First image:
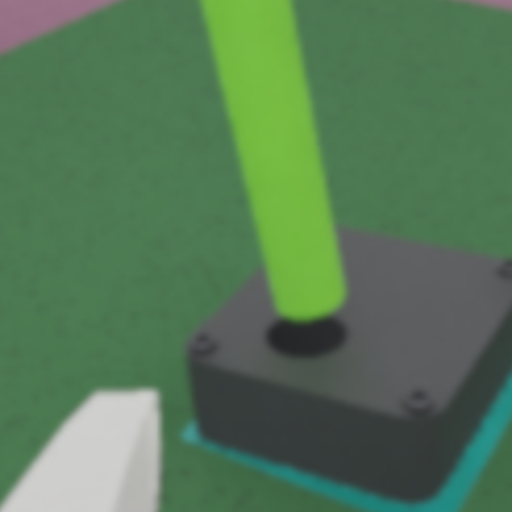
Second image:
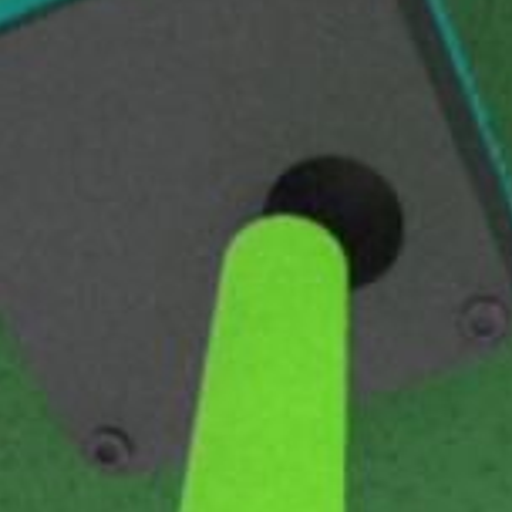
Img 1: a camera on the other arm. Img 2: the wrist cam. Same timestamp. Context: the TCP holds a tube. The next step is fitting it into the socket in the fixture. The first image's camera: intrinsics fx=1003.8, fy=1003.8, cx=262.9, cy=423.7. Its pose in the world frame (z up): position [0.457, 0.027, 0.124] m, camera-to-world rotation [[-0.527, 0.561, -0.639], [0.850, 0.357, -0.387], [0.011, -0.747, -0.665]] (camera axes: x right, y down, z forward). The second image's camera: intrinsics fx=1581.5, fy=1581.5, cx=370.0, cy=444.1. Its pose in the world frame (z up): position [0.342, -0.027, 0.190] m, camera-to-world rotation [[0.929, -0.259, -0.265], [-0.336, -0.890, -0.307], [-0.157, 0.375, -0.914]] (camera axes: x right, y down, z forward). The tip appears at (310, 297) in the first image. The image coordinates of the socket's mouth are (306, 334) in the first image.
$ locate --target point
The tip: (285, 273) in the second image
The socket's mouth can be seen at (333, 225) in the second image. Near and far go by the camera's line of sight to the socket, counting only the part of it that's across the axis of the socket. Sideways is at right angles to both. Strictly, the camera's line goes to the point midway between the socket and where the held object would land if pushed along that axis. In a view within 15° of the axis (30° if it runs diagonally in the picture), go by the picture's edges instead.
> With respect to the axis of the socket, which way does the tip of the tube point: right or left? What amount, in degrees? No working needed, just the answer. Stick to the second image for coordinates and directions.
left, 8.1 deg
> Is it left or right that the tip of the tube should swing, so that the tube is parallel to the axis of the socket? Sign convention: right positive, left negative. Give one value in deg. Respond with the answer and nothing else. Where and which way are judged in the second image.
8.1
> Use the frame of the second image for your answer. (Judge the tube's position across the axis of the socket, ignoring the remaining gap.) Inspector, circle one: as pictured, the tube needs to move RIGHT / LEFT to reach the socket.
Right
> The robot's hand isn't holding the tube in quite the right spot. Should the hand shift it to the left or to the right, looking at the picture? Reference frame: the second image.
It should shift it to the right.
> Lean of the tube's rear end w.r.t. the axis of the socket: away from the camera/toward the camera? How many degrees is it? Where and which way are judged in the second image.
away, 0.3 deg
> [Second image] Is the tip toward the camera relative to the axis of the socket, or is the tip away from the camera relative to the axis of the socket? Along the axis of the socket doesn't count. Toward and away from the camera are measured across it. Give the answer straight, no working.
away
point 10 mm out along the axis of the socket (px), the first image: (304, 298)
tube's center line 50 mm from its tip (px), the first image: (267, 100)
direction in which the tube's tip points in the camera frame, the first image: [0.21, 0.74, 0.64]
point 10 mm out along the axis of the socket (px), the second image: (322, 250)
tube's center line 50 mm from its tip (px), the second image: (266, 466)
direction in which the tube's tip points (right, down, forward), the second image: [-0.01, -0.51, 0.86]
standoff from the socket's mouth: 5.3 mm
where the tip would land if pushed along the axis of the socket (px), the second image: (291, 260)
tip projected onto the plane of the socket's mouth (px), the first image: (311, 315)
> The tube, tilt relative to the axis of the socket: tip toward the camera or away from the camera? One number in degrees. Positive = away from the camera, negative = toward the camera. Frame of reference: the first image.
1.7
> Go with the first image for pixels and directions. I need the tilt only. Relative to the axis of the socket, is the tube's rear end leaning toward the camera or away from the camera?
toward
